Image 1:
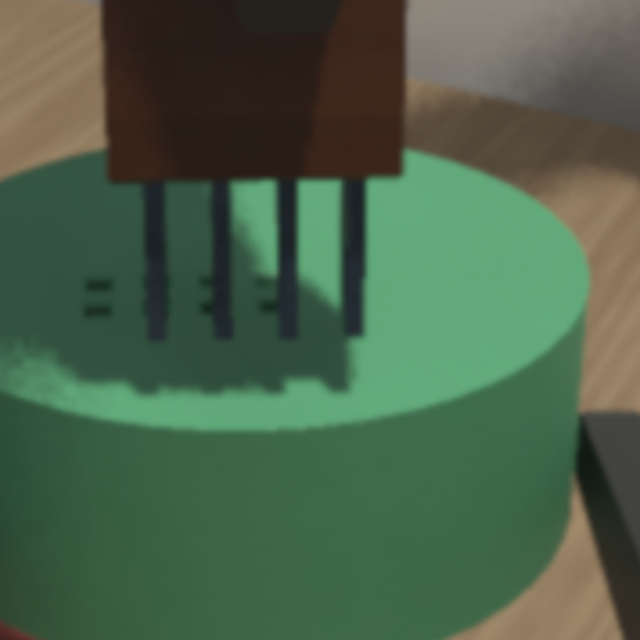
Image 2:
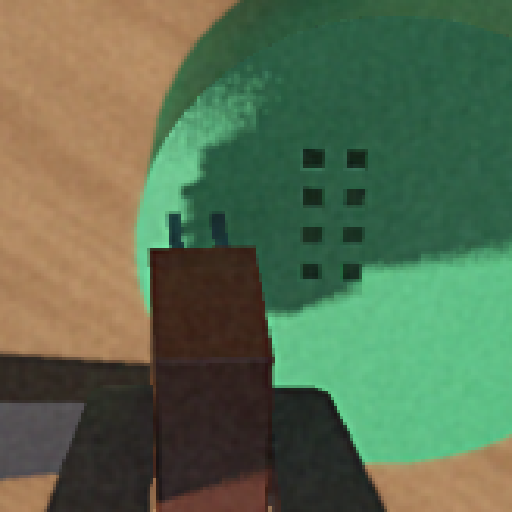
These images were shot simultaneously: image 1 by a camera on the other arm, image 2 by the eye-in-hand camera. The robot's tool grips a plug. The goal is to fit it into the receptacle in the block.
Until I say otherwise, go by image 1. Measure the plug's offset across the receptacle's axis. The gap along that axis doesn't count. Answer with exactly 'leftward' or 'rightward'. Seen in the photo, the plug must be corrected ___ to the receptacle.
leftward

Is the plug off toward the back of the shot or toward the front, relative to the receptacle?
Toward the front

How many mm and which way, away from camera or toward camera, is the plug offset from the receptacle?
11.1 mm toward the camera.

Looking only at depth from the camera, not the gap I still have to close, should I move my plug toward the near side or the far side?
Toward the far side.

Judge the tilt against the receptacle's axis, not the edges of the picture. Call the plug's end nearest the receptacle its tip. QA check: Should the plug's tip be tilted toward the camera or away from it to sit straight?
The tip should be tilted 6° away from the camera.

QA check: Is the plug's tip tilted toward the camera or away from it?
The tip is tilted 6° toward the camera.

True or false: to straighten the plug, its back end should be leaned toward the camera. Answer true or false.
true
